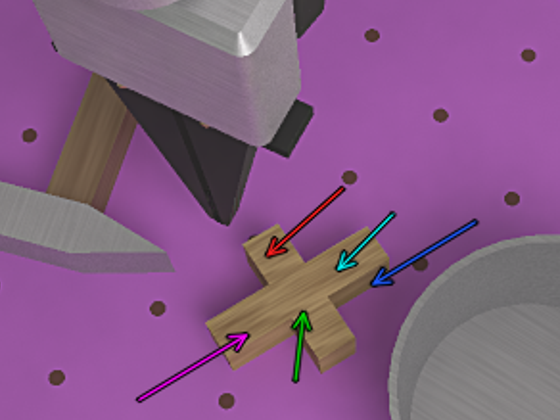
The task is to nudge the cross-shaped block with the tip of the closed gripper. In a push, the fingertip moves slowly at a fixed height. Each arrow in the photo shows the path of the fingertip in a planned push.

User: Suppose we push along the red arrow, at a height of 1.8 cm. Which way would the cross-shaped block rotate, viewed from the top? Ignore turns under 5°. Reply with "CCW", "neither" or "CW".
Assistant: CCW
